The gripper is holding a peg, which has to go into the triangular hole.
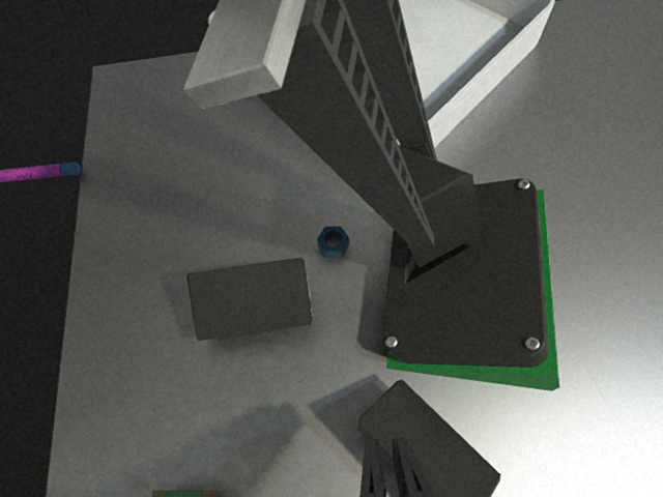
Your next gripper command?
Tilt the peg's back end 3° to the left and 8° further from the camera, pivoting on its tip. Shift the peg 9.0 mm to the left. Then push it straight in.
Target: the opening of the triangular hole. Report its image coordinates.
(427, 249)
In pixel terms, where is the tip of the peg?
(440, 236)
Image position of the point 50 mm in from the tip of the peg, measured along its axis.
(423, 187)
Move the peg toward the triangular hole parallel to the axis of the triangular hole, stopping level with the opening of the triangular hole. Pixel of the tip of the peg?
(443, 241)
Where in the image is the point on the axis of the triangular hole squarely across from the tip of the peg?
(424, 244)
